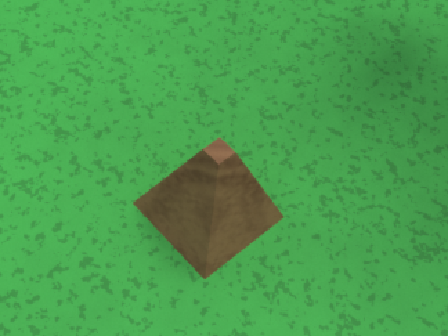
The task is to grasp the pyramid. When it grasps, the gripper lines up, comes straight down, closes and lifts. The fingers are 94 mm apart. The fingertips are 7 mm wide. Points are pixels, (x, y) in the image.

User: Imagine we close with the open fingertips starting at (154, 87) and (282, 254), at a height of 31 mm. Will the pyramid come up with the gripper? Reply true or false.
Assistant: true
